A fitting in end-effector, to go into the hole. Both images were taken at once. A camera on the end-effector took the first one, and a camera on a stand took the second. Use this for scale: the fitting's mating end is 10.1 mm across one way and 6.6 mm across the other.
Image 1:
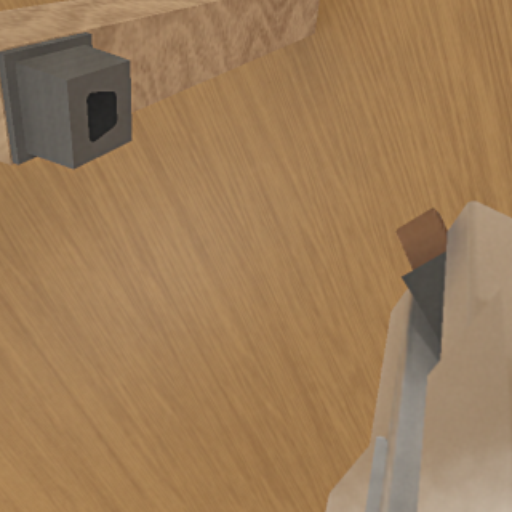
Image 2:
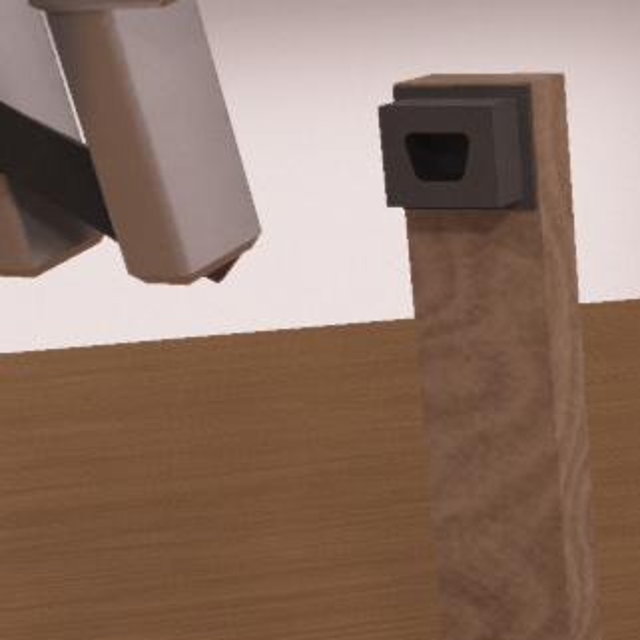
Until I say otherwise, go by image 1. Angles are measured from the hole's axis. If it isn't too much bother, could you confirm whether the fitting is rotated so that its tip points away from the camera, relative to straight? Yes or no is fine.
Yes

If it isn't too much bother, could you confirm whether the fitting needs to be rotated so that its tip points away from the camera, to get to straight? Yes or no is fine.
No

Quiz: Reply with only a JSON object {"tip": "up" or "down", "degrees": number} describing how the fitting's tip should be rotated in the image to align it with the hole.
{"tip": "down", "degrees": 44}

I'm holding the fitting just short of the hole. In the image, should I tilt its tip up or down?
Down

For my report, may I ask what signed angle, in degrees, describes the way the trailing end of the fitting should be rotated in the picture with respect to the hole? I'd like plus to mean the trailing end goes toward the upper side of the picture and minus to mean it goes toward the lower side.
+44°

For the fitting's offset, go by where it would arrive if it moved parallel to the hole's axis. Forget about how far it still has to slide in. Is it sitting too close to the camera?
No

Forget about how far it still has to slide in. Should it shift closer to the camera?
Yes

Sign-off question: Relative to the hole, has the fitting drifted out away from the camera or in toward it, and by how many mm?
Out away from the camera, 4 mm
